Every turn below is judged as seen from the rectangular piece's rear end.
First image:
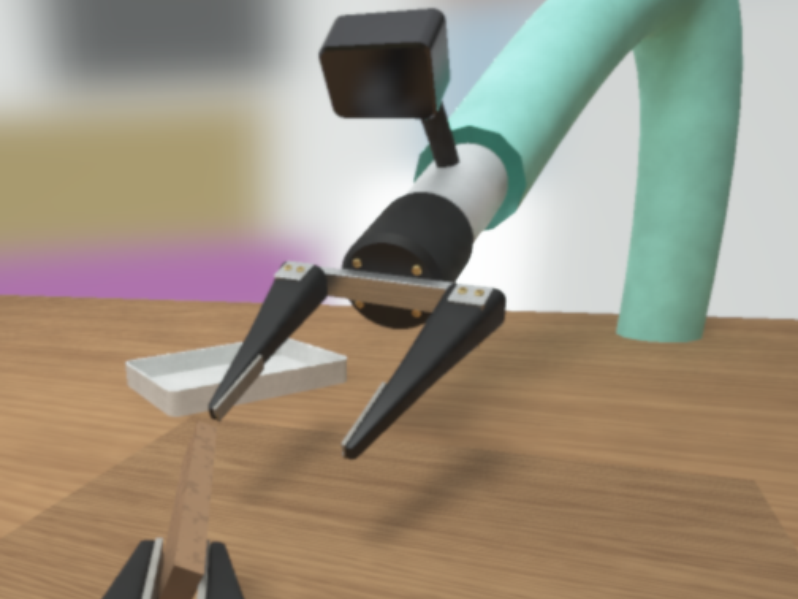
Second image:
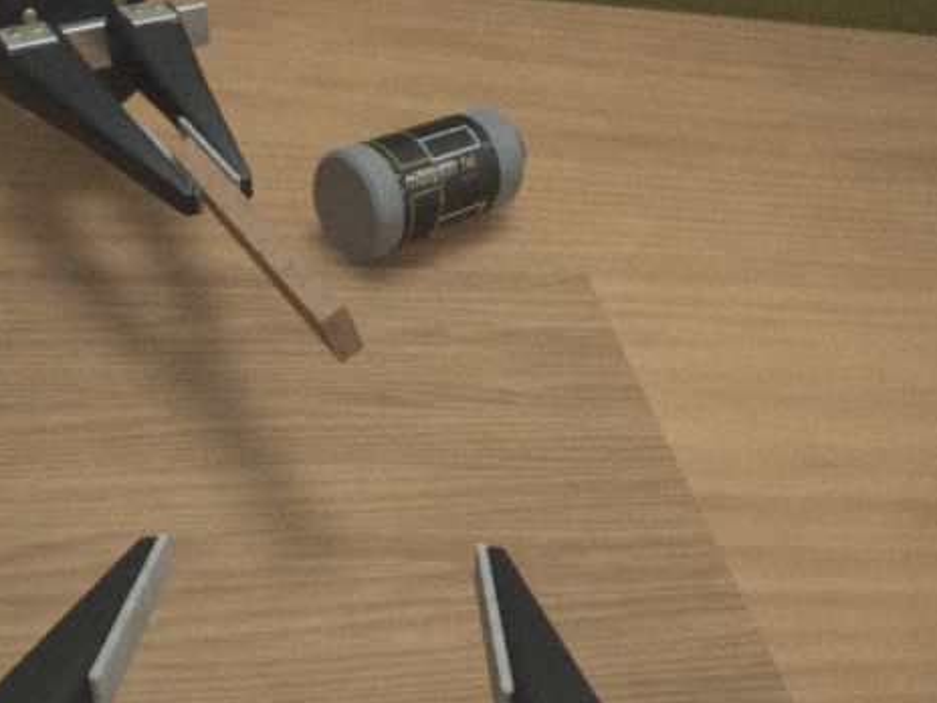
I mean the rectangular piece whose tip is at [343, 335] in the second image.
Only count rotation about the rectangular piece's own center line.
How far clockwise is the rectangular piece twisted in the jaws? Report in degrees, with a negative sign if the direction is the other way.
20
